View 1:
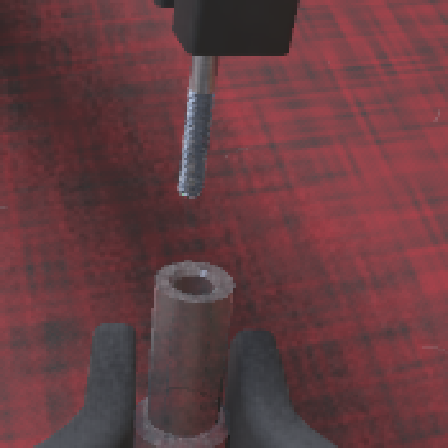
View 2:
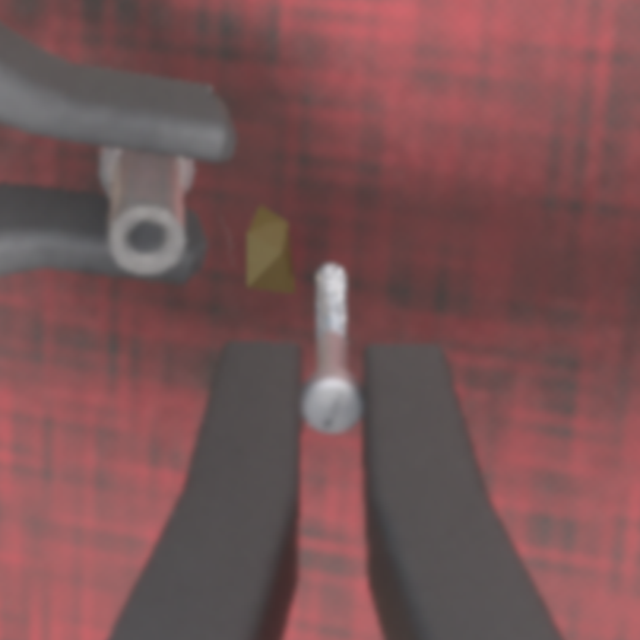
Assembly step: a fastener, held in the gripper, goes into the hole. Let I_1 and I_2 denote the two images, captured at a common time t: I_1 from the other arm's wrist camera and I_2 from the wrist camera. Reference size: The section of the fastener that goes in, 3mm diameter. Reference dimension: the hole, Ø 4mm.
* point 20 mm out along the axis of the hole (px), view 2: (146, 339)
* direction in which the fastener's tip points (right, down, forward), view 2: [0.01, -0.36, 0.93]

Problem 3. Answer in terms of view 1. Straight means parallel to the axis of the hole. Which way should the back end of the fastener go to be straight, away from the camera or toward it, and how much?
Away from the camera, 6 degrees.

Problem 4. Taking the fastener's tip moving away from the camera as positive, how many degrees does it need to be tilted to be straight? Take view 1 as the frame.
-6°
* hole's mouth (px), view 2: (146, 240)

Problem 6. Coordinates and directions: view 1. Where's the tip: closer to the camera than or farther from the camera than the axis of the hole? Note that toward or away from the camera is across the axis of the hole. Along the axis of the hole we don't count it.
farther

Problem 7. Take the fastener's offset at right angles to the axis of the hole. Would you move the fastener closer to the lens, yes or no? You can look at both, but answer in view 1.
Yes
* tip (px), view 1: (190, 191)
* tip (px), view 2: (330, 277)
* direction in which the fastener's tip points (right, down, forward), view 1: [-0.08, 0.82, 0.56]
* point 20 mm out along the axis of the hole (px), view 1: (210, 90)
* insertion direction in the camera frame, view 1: [-0.05, 0.88, 0.48]
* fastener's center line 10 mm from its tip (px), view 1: (199, 115)
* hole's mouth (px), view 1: (194, 281)
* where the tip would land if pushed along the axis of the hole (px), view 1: (190, 193)
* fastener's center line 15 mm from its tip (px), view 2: (331, 351)

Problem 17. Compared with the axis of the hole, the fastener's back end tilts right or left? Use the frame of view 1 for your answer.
right

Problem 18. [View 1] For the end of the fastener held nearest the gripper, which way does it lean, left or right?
right
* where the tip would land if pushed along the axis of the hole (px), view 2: (330, 275)
